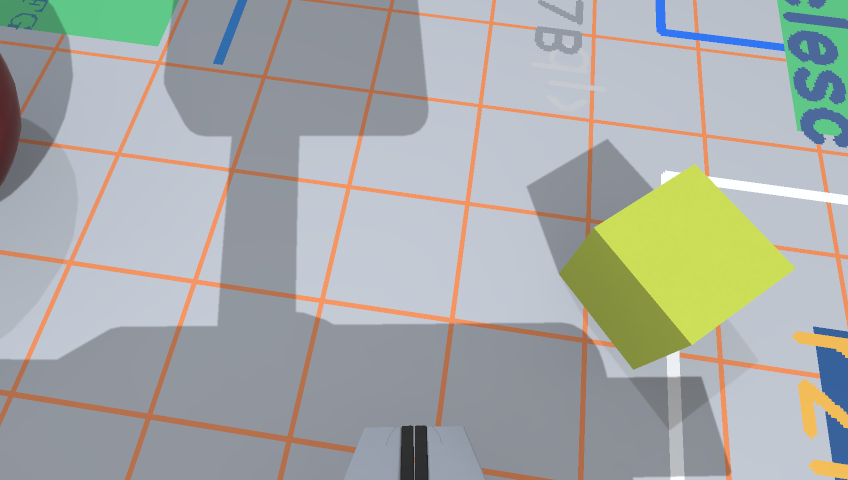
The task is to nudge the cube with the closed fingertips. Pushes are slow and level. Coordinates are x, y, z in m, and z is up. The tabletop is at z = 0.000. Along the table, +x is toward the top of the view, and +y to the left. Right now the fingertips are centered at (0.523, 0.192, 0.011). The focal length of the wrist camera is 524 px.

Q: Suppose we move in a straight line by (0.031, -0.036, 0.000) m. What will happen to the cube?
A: It slides, and turns clockwise by about 15° (seen from above).
